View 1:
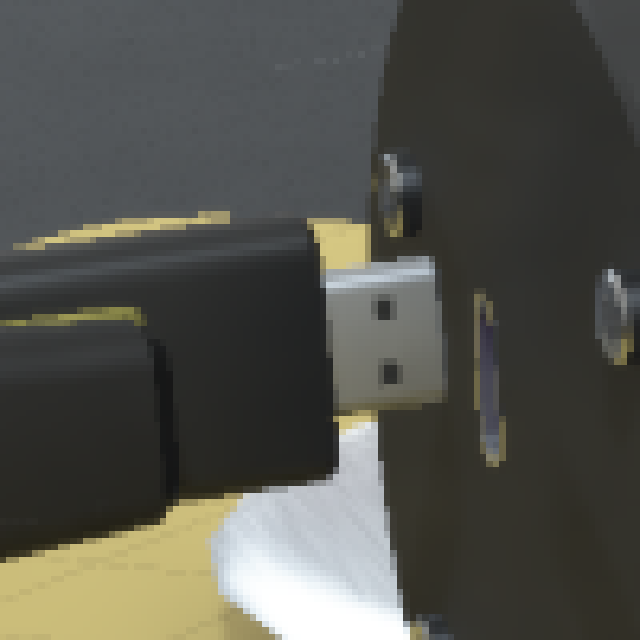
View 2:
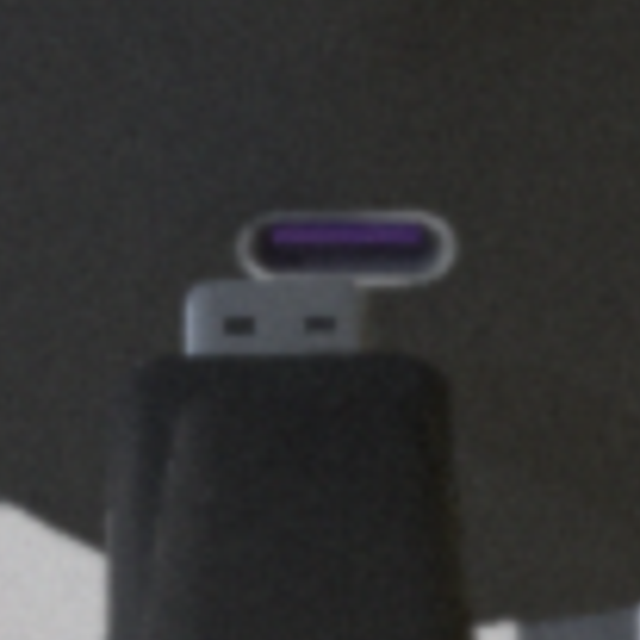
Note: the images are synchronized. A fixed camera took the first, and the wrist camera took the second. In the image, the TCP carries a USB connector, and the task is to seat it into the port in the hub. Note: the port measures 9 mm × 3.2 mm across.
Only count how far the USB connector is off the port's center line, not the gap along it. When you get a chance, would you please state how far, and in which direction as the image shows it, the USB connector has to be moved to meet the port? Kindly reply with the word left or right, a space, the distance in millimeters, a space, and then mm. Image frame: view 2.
right 3 mm
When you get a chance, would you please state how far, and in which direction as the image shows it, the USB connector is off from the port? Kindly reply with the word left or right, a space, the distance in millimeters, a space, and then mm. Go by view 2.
left 3 mm
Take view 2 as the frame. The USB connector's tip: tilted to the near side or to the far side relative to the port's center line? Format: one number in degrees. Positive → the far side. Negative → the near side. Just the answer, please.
-3
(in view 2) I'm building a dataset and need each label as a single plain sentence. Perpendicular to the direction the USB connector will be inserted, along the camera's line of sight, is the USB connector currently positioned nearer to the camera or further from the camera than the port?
It is positioned further from the camera.
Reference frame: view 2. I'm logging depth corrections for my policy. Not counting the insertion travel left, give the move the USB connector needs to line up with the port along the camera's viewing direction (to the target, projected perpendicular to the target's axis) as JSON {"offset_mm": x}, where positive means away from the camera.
{"offset_mm": -1}
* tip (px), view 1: [438, 328]
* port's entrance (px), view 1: [488, 380]
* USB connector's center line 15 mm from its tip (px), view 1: [181, 365]
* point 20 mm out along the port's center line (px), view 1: [148, 427]
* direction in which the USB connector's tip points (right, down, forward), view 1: [0.97, -0.17, 0.19]
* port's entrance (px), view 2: [346, 247]
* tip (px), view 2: [278, 296]
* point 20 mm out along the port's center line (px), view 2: [352, 546]
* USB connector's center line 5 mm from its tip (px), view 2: [280, 371]
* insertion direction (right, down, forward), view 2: [0.01, -0.68, 0.74]
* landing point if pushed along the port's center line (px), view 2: [278, 262]
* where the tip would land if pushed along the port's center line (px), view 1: [479, 323]
